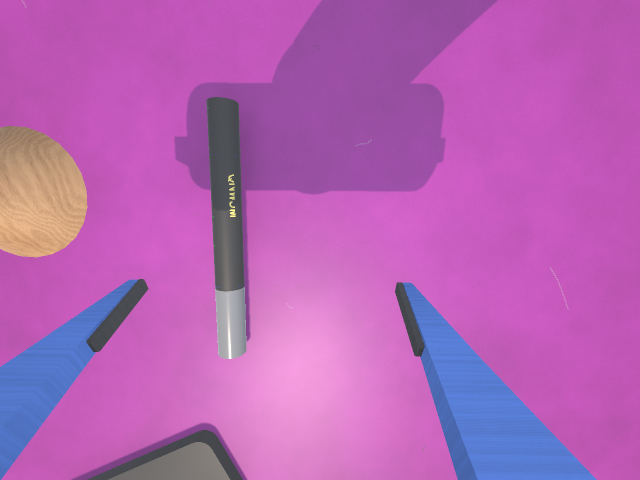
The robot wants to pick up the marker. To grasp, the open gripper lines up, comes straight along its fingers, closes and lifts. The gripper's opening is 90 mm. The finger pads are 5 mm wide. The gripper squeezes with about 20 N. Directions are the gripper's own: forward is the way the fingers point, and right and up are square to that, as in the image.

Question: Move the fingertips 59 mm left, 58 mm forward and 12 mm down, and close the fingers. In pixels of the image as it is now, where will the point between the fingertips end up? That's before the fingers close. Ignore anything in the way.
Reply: (186, 229)

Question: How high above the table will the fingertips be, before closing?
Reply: 7 mm

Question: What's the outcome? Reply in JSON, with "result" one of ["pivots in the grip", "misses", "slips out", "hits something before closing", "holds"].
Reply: {"result": "holds"}
